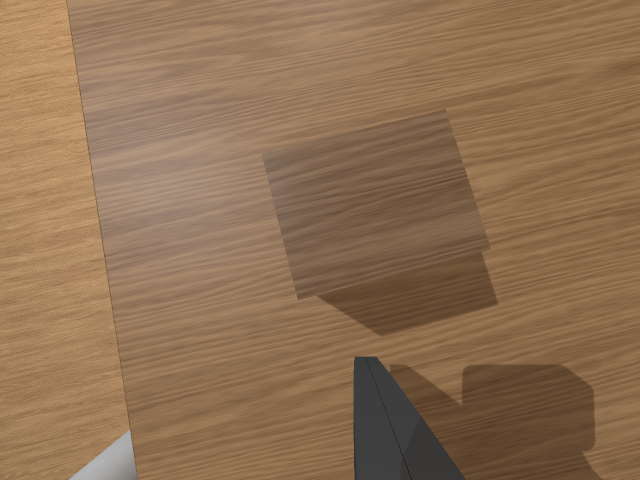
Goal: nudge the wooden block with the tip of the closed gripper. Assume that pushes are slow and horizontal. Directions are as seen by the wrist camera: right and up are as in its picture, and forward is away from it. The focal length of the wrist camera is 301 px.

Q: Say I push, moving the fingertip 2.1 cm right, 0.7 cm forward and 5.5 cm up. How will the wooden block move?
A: It slides, and turns counterclockwise by about 20° (seen from above).

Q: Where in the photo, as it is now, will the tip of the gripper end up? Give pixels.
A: (406, 241)

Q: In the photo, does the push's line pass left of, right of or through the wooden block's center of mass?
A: Right of it
